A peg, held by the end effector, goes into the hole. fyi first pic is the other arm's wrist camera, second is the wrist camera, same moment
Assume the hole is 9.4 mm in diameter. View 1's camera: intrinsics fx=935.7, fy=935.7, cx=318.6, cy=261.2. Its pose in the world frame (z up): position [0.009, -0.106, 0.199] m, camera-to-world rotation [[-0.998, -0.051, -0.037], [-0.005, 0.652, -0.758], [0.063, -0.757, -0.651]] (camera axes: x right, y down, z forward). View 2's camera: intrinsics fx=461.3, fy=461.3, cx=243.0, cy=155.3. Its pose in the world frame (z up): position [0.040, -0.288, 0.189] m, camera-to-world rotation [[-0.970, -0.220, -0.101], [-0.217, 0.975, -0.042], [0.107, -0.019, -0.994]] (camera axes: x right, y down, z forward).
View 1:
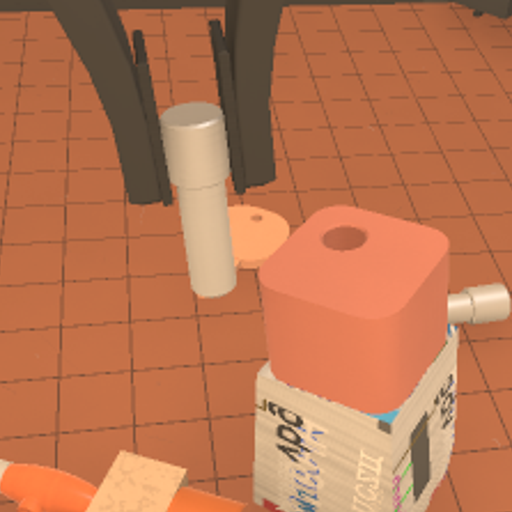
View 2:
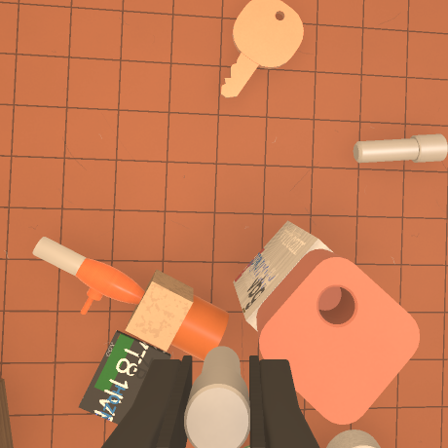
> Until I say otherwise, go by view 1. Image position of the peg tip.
x=214, y=288
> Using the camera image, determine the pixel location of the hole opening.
x=343, y=236
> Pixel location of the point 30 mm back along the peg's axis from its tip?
x=196, y=149
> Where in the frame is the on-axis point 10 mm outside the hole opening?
x=341, y=196
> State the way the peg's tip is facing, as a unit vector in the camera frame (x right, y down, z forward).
[0.05, 0.84, 0.53]
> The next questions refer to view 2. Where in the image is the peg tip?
x=221, y=364
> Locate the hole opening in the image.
x=337, y=305
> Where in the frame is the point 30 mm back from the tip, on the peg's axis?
x=218, y=406
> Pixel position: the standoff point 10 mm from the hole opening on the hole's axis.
x=345, y=314
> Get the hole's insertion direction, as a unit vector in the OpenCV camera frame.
[0.00, 0.12, 0.99]
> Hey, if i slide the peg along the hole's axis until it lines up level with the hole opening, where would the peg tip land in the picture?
x=222, y=360
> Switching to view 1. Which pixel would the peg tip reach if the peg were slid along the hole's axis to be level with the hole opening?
x=216, y=298
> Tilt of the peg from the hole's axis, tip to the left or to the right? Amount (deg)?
Left, 1°
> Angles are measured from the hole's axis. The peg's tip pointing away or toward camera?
toward
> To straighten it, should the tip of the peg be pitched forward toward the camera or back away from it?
The tip should be pitched back away from the camera.
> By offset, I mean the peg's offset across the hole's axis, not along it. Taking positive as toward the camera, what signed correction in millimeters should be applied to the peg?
-16.6 mm
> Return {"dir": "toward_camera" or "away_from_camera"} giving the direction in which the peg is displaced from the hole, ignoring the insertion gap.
{"dir": "toward_camera"}
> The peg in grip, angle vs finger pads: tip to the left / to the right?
Left
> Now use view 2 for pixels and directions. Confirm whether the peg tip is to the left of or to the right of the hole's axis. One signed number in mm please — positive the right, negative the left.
-29.1
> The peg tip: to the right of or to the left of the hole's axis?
Left
